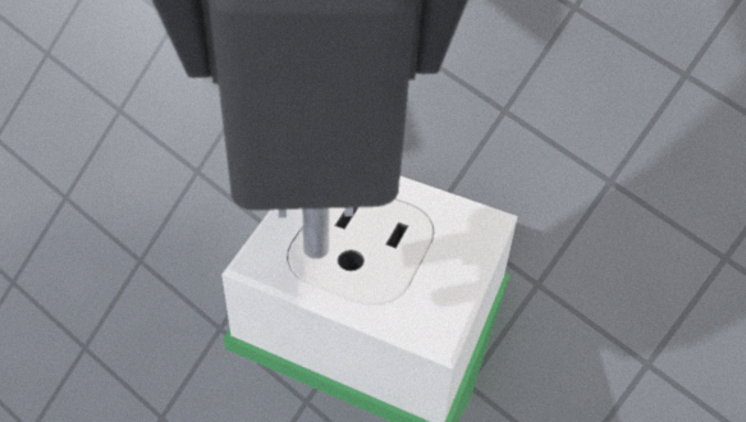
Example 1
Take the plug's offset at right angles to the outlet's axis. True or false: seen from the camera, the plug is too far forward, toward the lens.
True
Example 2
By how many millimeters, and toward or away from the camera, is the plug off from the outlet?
15 mm toward the camera.
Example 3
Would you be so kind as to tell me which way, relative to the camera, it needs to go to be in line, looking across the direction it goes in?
Away from the camera
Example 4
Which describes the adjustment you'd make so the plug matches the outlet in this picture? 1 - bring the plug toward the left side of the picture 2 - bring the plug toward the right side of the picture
2
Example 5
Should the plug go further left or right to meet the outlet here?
right
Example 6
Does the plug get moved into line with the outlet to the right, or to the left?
right
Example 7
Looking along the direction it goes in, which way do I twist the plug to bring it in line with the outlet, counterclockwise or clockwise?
Twist it 28° clockwise.
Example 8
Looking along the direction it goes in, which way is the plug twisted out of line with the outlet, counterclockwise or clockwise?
It's twisted 28° counterclockwise out of line.
